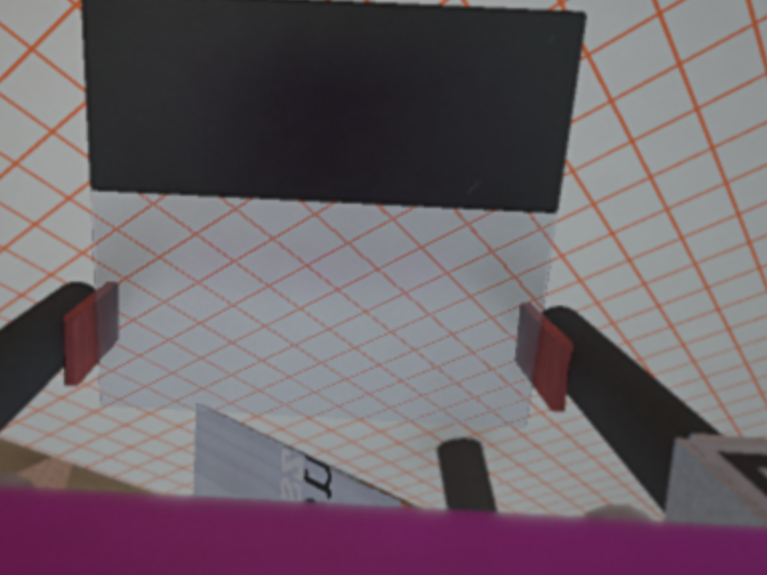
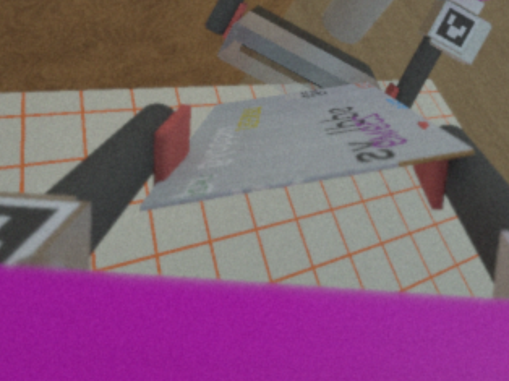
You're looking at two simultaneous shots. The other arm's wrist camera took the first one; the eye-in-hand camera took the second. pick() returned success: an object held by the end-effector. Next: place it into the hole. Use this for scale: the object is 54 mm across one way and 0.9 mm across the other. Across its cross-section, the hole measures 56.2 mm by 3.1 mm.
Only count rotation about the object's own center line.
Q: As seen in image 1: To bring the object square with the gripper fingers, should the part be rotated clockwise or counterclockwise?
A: Counterclockwise
